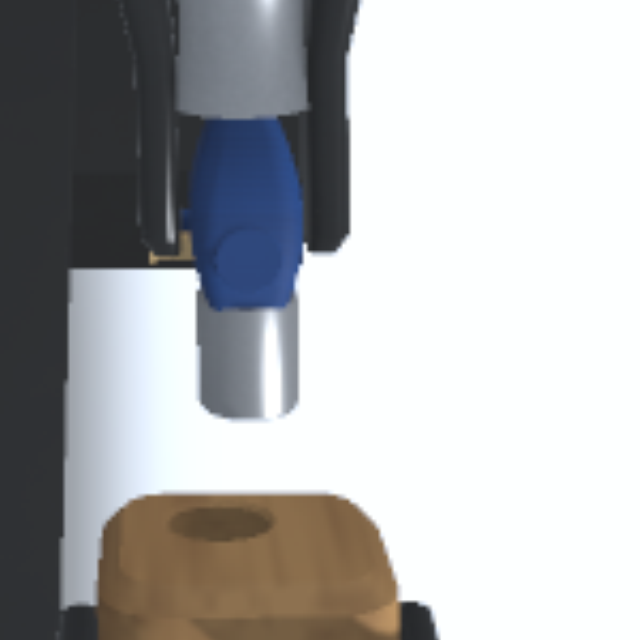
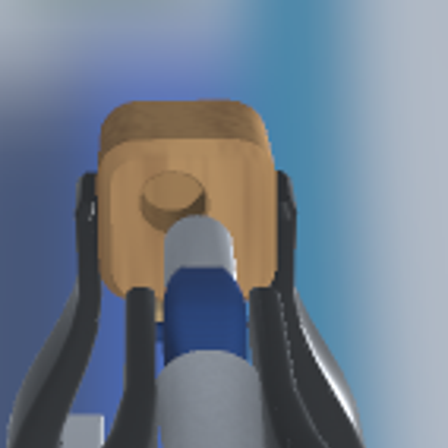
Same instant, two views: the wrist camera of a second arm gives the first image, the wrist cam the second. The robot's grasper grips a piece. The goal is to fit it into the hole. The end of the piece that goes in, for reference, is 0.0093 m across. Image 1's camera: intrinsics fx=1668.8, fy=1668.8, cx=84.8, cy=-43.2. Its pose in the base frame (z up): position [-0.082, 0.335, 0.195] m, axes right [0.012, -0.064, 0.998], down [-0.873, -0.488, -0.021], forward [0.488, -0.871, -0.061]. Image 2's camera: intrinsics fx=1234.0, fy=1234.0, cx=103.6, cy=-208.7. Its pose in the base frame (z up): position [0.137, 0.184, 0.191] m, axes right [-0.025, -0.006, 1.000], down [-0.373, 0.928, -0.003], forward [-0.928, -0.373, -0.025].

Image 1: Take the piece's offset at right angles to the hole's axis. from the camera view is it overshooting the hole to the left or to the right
to the right
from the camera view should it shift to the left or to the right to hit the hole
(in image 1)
to the left
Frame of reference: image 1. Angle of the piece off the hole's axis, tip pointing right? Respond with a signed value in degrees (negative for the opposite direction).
0
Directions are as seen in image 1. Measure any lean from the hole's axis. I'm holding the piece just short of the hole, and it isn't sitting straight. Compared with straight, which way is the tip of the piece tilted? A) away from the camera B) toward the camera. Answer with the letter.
A
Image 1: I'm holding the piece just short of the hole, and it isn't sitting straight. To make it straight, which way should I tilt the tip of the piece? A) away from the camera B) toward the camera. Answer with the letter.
B
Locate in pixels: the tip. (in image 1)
[249, 401]
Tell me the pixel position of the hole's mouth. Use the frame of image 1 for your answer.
[218, 519]
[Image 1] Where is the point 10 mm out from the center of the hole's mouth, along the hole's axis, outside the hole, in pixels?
[216, 413]
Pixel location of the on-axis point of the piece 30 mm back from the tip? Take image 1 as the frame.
[242, 86]
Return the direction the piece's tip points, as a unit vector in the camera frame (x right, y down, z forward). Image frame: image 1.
[0.03, 0.99, 0.14]
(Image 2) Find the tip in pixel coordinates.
[197, 243]
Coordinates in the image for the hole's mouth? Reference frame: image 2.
[172, 205]
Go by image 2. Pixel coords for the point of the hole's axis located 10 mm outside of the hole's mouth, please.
[174, 241]
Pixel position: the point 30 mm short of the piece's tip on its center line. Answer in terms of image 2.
[209, 407]
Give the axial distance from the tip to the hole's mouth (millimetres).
11 mm
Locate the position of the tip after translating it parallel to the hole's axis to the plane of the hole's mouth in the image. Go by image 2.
[194, 204]
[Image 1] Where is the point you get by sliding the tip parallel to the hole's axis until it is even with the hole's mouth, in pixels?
[251, 518]
